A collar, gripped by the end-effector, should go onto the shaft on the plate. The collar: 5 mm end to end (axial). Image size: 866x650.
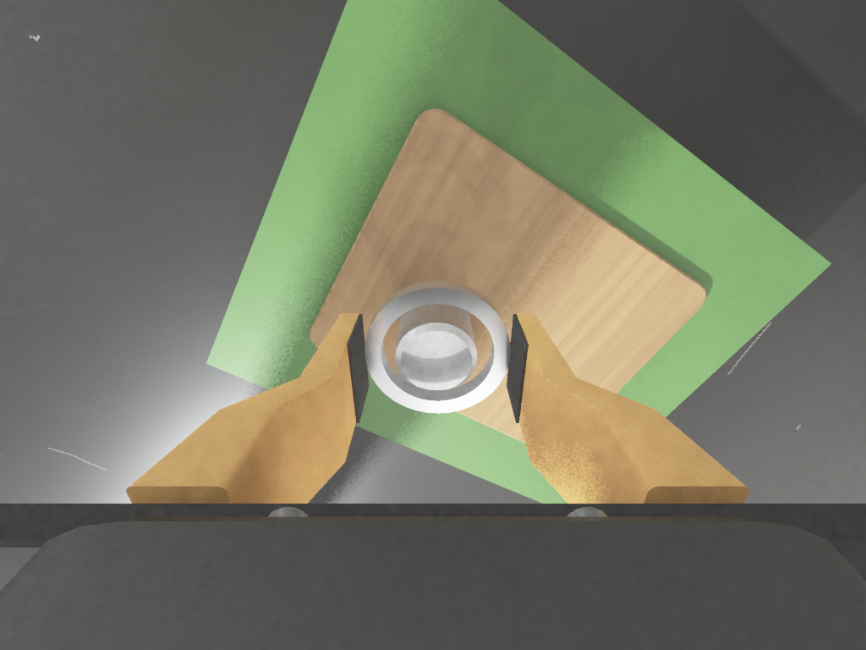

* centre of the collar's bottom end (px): [437, 345]
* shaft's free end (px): [436, 362]
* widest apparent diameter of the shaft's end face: 71 px
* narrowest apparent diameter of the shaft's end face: 60 px
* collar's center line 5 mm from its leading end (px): [437, 355]
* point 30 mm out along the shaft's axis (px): [438, 434]
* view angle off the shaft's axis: 33°
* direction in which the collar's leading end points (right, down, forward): [0.00, -0.46, 0.89]

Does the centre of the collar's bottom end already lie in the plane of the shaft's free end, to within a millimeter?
no
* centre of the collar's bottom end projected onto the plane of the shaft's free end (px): [437, 338]

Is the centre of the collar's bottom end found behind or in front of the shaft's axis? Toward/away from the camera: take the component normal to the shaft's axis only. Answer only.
in front

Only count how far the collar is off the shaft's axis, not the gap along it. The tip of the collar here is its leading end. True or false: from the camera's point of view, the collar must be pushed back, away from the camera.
True

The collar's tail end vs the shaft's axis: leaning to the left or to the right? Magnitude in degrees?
1° left

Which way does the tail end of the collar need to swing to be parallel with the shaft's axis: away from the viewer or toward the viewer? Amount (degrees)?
1° away
